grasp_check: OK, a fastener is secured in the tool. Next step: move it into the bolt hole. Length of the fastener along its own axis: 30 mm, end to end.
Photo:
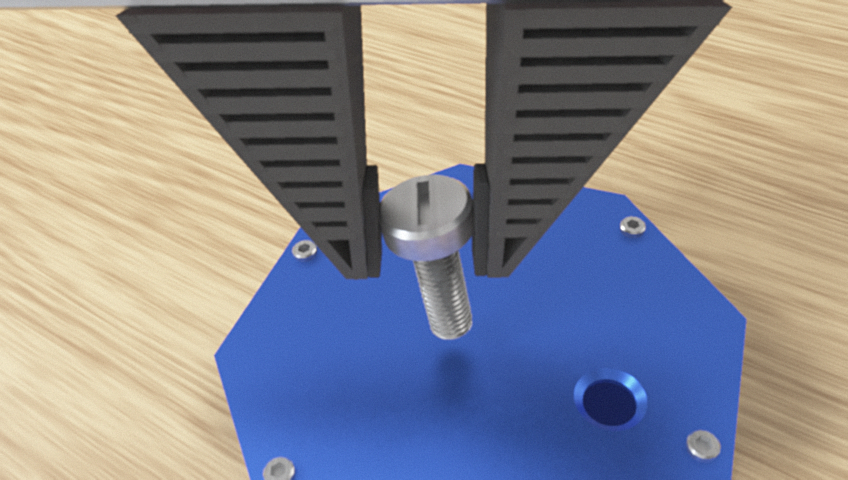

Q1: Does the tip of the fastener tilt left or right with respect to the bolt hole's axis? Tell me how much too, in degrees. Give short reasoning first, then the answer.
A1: Tip at x=451, y=323
30 mm back along its center line: x=423, y=202
If it were straight, that would be at x=442, y=207
The difference has a component of 20.5 px left
At about 6.37 px/mm, that's 20.5 / 6.37 = 3.2 mm
Its rear end leans asin(3.2 / 30) = 6° that way, so its tip points right
Answer: right, 6 degrees

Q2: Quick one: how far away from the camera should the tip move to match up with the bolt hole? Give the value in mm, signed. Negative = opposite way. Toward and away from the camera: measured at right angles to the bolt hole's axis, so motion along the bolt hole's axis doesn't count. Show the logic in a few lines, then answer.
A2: Tip at x=451, y=323, bolt hole at x=610, y=398
Gap along the axis ≈ 6.7 mm
Pushed straight in, it lands at x=453, y=344
Its miss has a component of 40.4 px away from the camera
Scale that way ≈ 4.62 px/mm
Offset = 40.4 / 4.62 = 8.7 mm
Answer: -8.7

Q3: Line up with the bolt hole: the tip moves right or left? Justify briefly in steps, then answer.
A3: Tip at x=451, y=323, bolt hole at x=610, y=398
Gap along the axis ≈ 6.7 mm
Pushed straight in, it lands at x=453, y=344
Its miss has a component of 159.5 px left
Scale that way ≈ 5.5 px/mm
Offset = 159.5 / 5.5 = 29.0 mm
Answer: right

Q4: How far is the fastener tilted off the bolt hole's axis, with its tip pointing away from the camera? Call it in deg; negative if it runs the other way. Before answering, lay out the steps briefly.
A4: If it were straight, the fastener would be seen about 37° from end-on
It's seen about 40° from end-on
Its rear end leans 40 - 37 = 3° away from the camera, so its tip points towards the camera
Answer: -3

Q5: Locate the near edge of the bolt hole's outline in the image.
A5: x=611, y=422

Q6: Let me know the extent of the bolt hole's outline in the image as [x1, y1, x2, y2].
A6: [582, 375, 637, 422]

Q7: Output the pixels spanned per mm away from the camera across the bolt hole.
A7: 4.9

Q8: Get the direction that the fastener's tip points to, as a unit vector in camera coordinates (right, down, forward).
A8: [0.17, 0.71, 0.68]
